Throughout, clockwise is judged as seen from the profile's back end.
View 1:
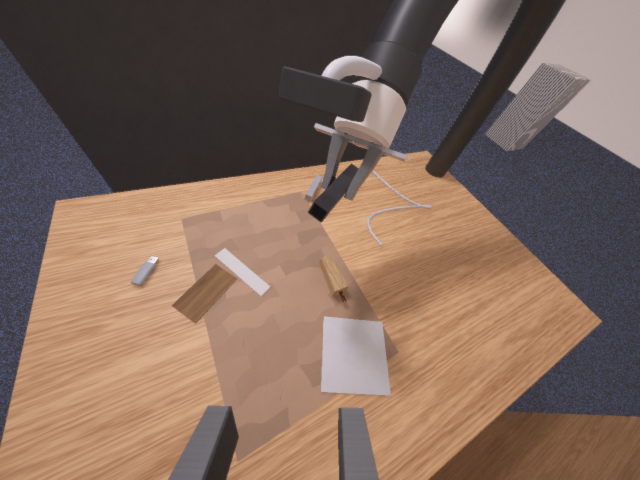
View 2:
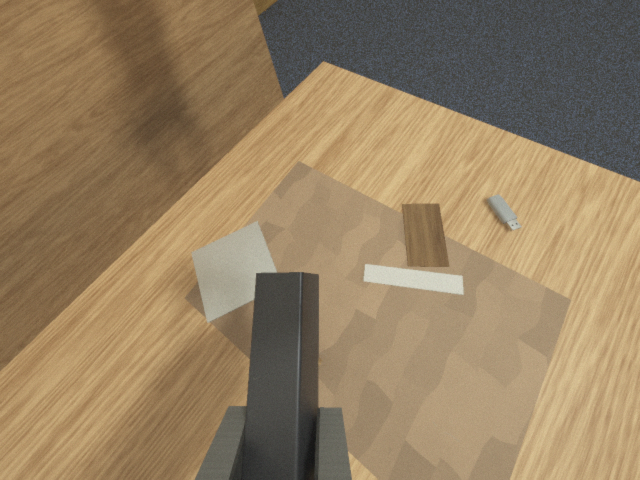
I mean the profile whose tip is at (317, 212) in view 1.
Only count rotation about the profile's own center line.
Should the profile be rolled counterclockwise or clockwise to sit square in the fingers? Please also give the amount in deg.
Clockwise, 17 degrees

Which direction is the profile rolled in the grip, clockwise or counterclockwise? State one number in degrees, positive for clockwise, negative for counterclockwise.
-17

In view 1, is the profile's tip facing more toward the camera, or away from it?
Toward
